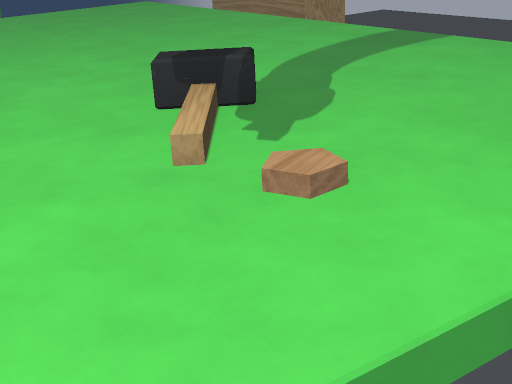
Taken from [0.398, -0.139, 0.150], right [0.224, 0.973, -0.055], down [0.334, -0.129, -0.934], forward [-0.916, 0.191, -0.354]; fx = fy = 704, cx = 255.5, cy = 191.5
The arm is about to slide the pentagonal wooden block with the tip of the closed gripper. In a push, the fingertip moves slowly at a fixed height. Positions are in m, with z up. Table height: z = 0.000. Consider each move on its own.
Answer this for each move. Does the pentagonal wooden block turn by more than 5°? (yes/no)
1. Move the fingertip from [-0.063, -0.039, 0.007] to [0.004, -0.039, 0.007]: yes
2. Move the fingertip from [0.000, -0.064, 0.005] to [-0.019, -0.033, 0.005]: yes
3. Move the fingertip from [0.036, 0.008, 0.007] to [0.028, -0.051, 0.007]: yes
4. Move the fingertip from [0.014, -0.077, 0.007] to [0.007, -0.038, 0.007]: no
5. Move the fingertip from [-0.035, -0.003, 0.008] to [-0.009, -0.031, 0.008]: yes
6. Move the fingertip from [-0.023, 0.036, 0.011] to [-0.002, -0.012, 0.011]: no
